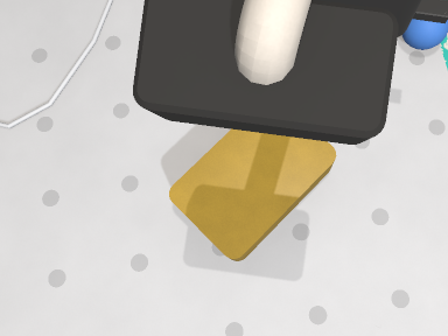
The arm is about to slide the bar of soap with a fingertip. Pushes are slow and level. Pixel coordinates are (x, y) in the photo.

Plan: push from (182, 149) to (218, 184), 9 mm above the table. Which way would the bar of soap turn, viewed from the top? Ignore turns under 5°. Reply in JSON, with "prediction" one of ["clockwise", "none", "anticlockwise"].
{"prediction": "anticlockwise"}
